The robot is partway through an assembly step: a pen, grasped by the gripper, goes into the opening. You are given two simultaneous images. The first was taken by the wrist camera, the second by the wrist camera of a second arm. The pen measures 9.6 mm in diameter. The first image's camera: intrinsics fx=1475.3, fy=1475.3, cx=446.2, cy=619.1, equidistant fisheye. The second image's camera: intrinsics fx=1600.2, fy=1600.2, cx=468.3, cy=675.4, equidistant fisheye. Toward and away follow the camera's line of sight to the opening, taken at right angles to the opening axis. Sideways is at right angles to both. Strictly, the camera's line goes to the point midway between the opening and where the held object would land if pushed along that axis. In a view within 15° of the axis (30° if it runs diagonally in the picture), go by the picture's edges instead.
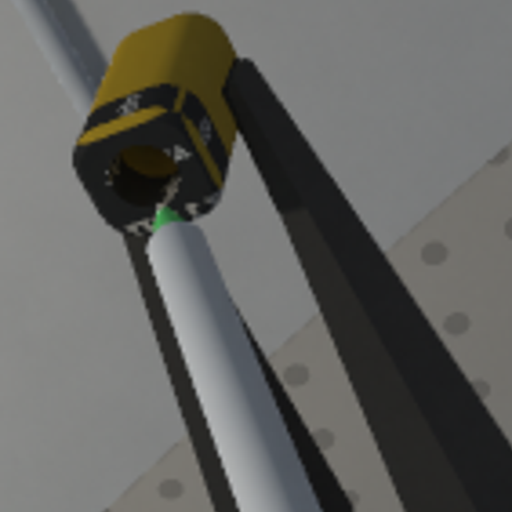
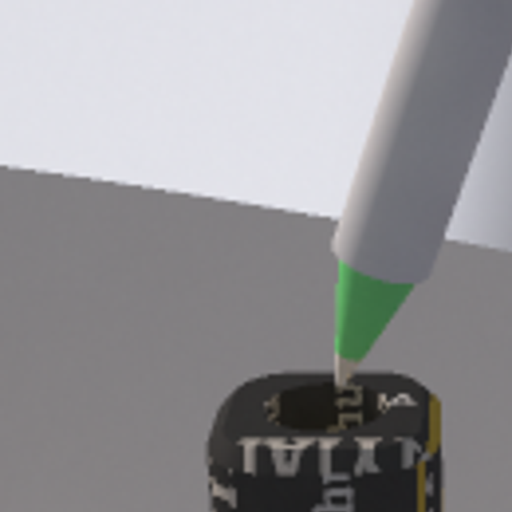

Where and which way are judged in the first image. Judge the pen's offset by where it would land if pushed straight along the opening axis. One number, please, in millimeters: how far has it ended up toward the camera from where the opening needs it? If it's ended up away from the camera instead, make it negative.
-2 mm
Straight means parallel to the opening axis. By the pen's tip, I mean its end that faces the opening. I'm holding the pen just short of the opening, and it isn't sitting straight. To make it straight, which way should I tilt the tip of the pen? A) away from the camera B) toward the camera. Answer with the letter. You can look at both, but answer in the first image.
B
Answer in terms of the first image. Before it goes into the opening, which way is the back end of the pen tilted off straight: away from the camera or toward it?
The back end is tilted 8° toward the camera.
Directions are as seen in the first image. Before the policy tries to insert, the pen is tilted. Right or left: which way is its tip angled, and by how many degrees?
Left, 18 degrees
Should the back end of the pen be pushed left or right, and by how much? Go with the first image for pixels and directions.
Left, 18°
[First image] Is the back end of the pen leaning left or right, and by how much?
Right, 18°
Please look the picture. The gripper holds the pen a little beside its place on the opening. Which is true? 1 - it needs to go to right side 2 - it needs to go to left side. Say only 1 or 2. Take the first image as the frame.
2
